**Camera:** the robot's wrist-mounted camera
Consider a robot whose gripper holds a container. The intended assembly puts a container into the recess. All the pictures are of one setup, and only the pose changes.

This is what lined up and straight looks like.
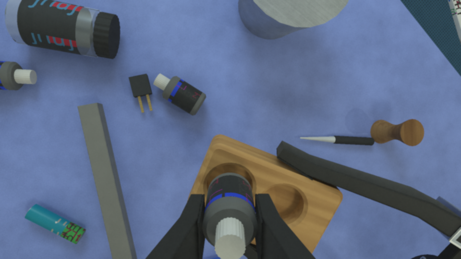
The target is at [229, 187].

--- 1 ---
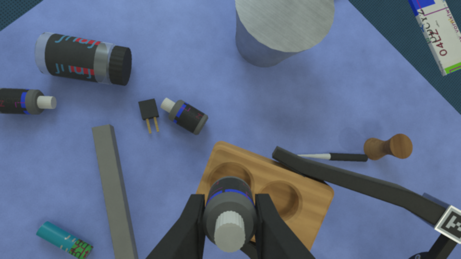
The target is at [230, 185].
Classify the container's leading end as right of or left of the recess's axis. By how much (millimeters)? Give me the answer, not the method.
Left, 0.2 mm
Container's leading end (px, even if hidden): [230, 196]
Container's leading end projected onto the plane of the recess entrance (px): [230, 185]
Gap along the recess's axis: 20.9 mm

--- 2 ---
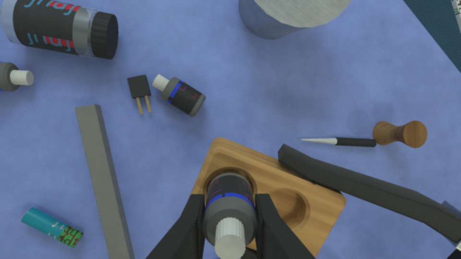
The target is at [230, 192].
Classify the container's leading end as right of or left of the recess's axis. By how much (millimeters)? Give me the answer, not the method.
Left, 0.1 mm
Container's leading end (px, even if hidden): [229, 191]
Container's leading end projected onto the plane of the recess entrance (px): [229, 191]
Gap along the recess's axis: 0.2 mm

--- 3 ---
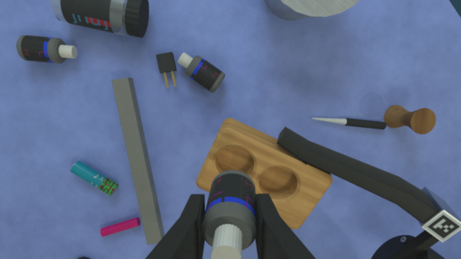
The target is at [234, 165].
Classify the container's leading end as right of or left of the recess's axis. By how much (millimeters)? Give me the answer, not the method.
Right, 2.0 mm
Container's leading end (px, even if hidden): [233, 187]
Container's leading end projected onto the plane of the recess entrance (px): [238, 157]
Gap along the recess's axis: 35.6 mm

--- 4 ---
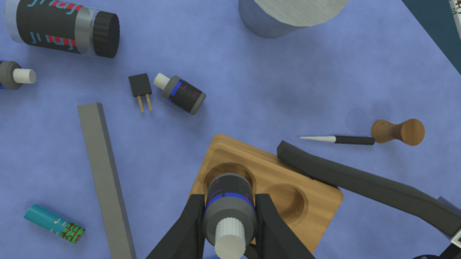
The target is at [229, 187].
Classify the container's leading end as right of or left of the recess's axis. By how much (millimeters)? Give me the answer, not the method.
0.0 mm
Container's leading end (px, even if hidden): [229, 191]
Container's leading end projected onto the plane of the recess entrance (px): [229, 188]
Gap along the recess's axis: 3.9 mm

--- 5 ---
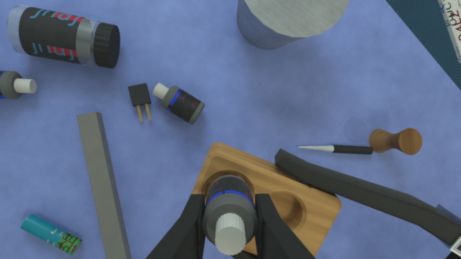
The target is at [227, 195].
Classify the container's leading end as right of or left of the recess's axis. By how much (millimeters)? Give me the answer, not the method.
Right, 0.9 mm
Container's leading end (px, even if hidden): [229, 194]
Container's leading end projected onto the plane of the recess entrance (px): [229, 192]
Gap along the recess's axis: 2.7 mm

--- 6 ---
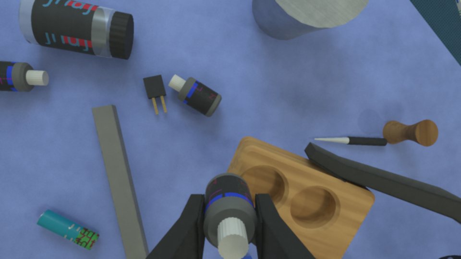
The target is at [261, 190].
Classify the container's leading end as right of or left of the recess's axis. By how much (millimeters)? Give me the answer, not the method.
Left, 19.5 mm
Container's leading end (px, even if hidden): [227, 191]
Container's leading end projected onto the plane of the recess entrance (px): [227, 191]
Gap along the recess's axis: 0.5 mm

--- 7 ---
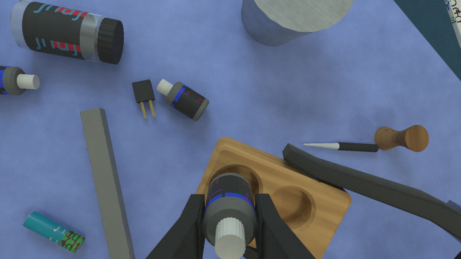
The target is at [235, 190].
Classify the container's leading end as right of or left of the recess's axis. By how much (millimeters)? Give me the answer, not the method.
Left, 3.4 mm
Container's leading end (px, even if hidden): [229, 191]
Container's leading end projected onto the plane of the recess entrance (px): [229, 191]
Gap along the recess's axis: 0.6 mm
